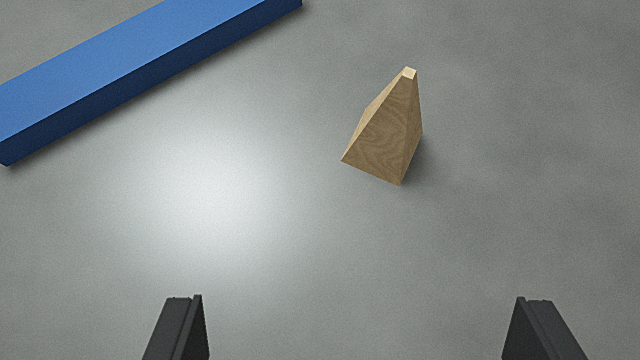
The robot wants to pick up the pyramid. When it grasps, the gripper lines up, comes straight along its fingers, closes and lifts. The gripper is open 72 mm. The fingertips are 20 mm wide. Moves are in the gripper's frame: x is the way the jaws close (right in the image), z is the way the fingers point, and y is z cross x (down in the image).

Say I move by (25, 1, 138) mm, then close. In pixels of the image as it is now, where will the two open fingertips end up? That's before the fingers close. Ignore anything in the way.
(315, 122) and (460, 124)

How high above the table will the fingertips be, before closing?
36 mm

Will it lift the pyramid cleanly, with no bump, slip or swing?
Yes.
